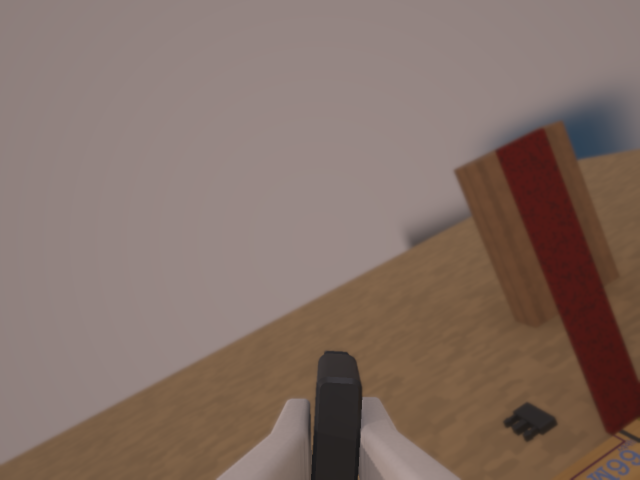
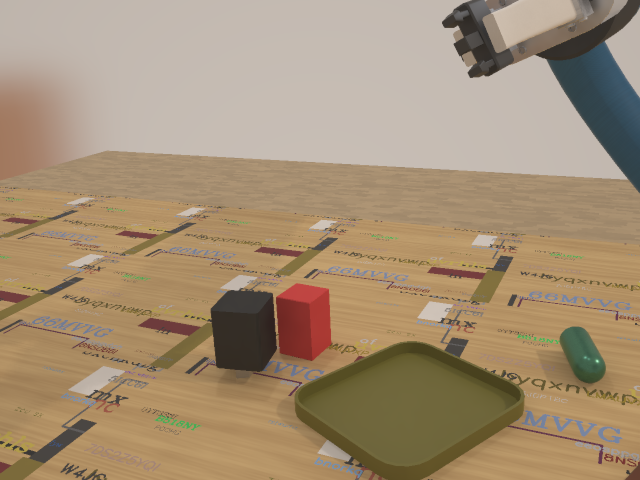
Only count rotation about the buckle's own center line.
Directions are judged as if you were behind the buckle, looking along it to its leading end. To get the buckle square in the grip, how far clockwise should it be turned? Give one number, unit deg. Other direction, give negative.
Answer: -5
